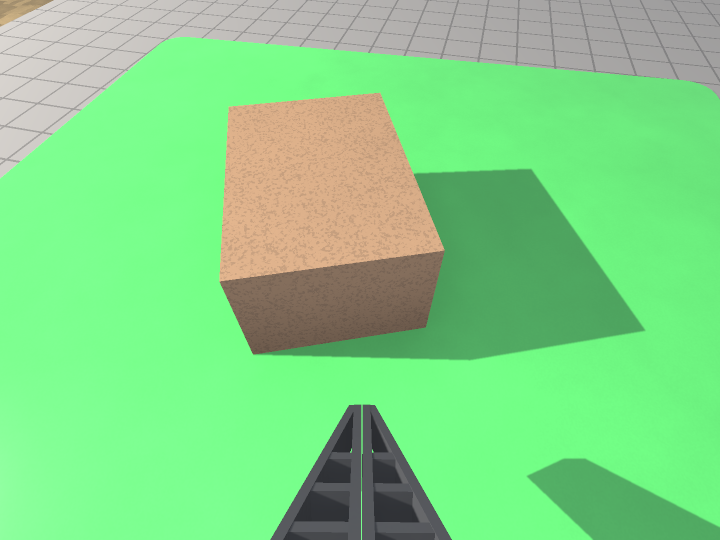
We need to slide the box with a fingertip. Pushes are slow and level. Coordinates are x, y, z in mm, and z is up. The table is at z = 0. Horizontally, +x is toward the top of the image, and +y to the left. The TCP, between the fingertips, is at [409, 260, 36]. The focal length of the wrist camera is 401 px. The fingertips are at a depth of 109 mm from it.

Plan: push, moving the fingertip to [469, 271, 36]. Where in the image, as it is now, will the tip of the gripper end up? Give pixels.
[331, 253]

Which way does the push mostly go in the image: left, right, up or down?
up

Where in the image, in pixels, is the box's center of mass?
[322, 211]

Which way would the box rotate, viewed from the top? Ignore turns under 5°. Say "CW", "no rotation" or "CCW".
no rotation

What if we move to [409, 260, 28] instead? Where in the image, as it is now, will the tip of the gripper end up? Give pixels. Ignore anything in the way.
[361, 430]

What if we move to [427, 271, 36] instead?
[326, 357]

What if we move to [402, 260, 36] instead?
[362, 446]

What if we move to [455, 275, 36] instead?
[318, 284]

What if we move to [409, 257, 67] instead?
[376, 372]

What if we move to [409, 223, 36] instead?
[500, 420]

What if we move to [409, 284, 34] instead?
[277, 423]
